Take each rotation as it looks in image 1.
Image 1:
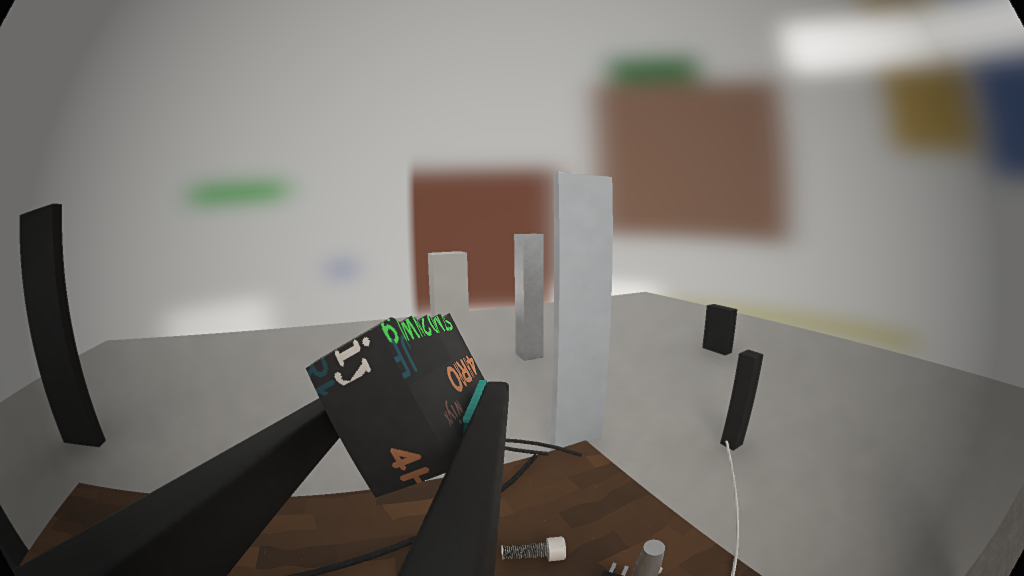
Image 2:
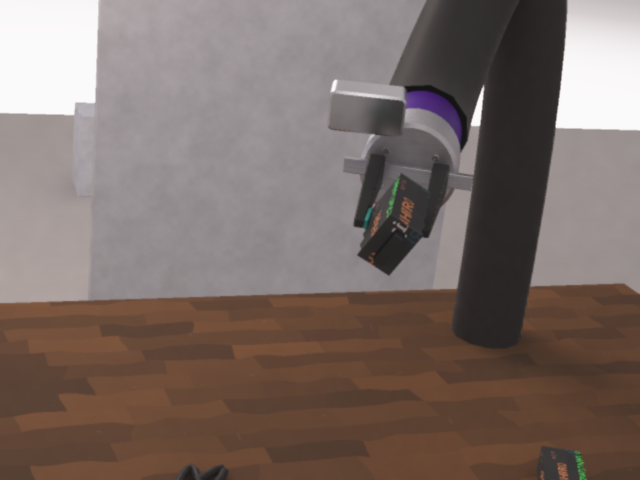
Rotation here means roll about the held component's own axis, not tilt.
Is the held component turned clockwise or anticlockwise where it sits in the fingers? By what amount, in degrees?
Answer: 28 degrees anticlockwise
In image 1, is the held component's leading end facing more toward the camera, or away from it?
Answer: Away
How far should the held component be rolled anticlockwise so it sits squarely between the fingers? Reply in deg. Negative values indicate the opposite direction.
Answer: -28
